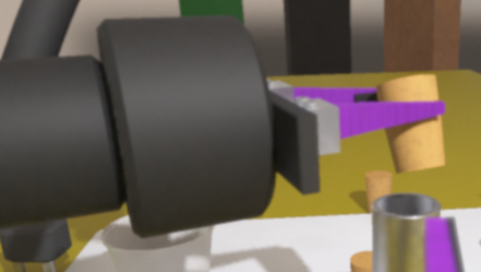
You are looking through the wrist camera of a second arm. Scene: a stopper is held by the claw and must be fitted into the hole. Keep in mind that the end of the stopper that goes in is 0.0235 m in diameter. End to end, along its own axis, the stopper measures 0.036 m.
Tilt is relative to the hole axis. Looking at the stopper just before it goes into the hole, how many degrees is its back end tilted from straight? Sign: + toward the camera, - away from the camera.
-17.9°
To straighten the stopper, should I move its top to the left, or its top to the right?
Top to the right
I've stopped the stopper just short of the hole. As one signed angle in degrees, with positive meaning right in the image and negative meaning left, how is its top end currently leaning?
-11.0°
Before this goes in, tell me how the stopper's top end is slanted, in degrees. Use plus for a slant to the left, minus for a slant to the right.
+11.0°
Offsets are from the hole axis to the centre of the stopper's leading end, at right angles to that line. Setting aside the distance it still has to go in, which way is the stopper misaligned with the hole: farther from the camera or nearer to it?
Farther
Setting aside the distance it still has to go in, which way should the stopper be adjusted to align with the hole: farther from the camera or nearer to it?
Nearer
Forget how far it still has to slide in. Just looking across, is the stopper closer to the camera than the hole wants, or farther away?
farther away
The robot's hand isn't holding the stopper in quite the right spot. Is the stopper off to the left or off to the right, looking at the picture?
It's off to the right.
